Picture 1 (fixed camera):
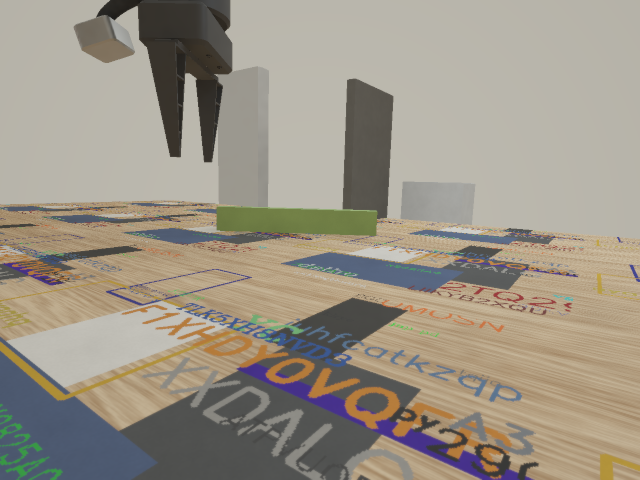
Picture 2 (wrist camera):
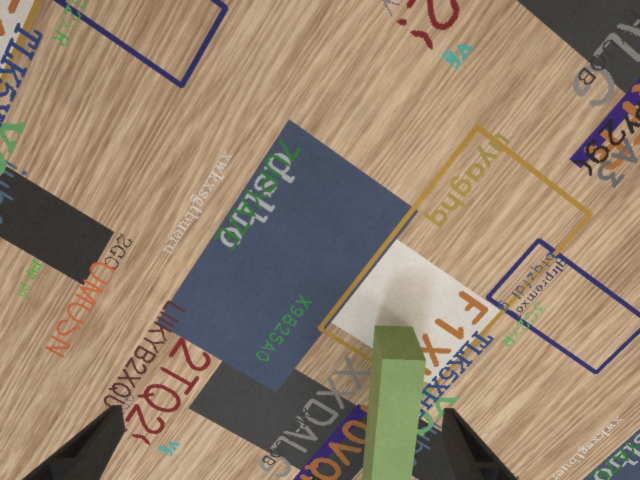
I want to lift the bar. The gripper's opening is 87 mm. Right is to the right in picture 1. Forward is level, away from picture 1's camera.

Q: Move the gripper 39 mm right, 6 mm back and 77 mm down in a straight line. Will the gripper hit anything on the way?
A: Yes.
